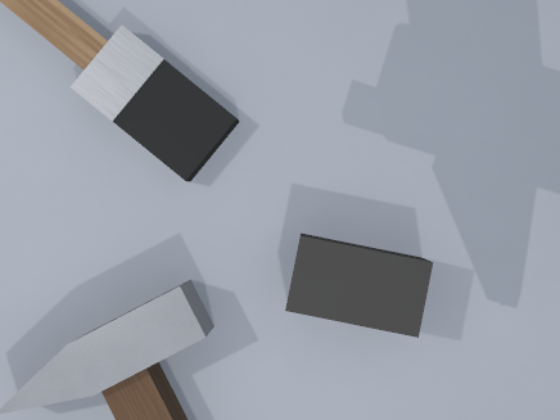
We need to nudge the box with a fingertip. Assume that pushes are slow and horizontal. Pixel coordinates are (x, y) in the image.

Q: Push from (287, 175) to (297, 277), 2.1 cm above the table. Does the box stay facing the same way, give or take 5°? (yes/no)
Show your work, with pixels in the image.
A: In the image, it goes mostly down.
The center of mass is at (356, 282).
The push's line passes left of the center of mass.
Pushing down, left of the center of mass, turns it counterclockwise.
Answer: no
